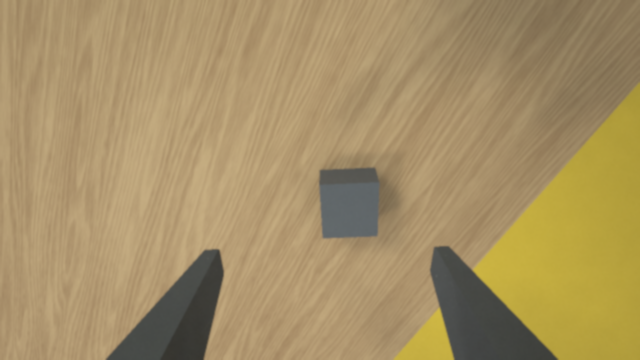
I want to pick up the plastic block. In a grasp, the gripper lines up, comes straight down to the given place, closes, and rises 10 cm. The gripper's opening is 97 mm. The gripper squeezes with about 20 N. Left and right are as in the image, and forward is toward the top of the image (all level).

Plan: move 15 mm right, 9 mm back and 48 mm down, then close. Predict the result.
The fingers miss it, and close on air.

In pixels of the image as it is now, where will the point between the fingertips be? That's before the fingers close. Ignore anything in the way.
(350, 216)

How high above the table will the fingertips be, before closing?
24 mm

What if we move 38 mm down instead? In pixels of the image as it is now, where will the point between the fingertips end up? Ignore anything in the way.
(325, 212)

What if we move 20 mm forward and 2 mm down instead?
(326, 222)

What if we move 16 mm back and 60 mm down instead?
(325, 213)

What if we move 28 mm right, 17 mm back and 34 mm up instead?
(395, 350)
